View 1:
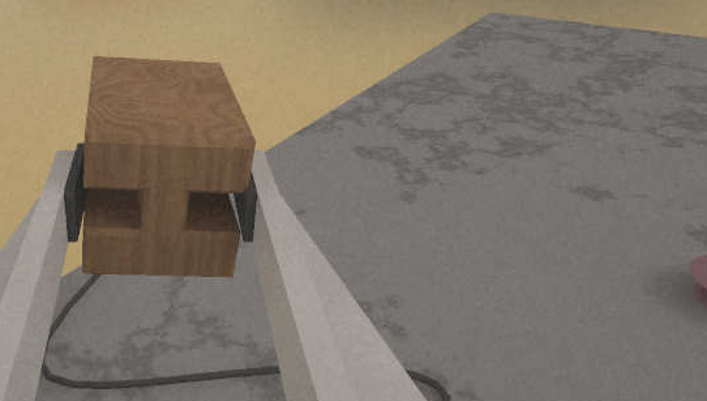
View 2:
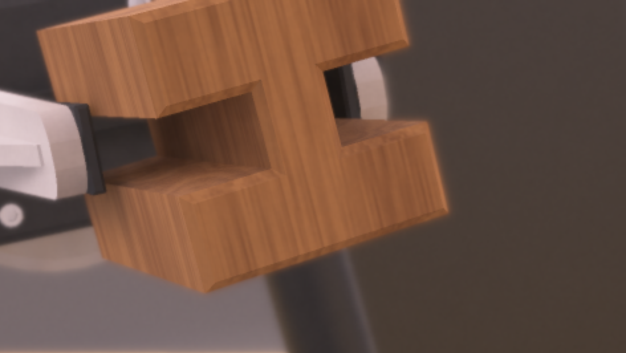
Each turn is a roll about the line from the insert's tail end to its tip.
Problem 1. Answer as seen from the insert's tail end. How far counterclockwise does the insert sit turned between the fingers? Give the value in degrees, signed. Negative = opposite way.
-4

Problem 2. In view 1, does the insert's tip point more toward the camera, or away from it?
away
